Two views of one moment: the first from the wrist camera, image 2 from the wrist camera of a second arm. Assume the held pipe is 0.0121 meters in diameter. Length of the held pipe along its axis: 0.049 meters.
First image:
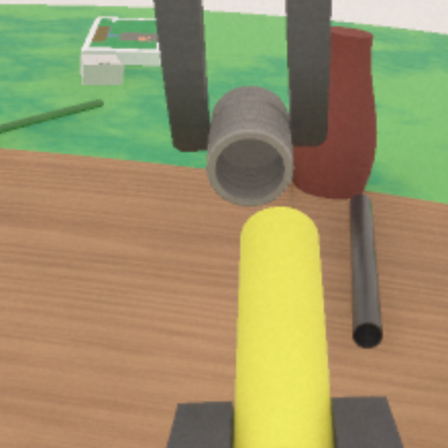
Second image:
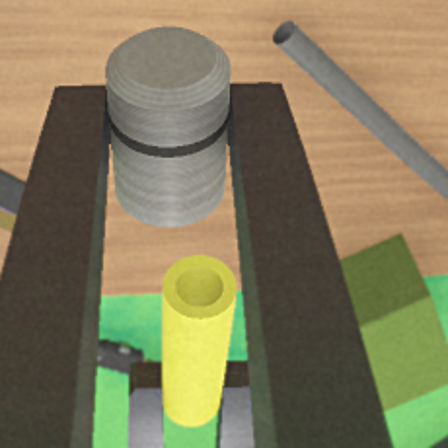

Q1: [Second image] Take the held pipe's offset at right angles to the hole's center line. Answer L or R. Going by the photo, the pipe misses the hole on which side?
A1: R

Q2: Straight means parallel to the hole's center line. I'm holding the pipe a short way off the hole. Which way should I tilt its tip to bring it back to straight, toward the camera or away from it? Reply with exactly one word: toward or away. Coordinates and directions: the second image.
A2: away

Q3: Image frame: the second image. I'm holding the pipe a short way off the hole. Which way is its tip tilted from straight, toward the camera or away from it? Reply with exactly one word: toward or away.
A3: toward
